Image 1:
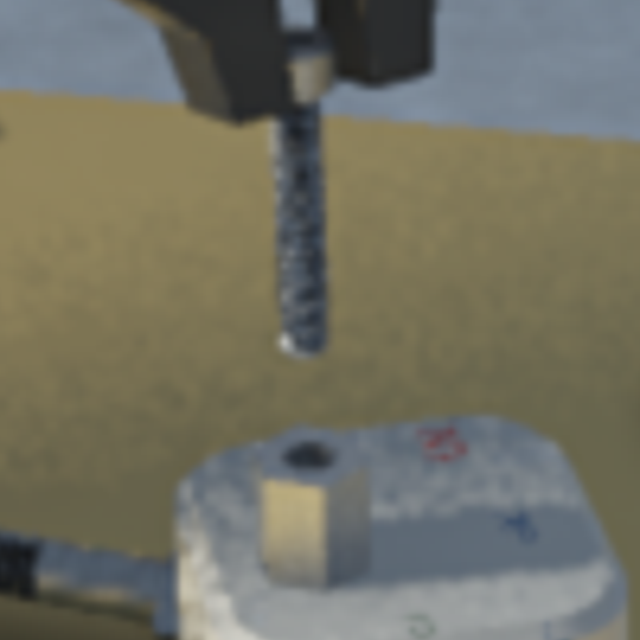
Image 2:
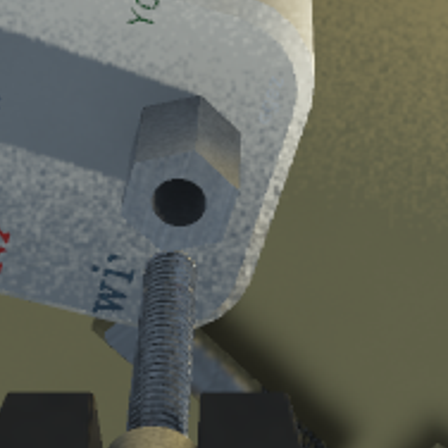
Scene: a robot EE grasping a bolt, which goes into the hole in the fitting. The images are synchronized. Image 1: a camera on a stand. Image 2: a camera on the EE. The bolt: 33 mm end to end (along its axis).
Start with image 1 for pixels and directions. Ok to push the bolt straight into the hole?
Yes. It's lined up and straight, so push it straight in.
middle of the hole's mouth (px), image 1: (310, 456)
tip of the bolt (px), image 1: (306, 345)
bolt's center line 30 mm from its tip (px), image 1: (294, 70)
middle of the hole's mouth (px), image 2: (178, 202)
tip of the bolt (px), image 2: (171, 271)
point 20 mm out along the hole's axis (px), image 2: (166, 314)
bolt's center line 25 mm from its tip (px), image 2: (156, 438)
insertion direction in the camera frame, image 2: [-0.01, -0.54, 0.84]
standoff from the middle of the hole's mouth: 13 mm
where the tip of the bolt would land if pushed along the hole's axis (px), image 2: (178, 203)
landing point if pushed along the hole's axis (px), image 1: (310, 455)
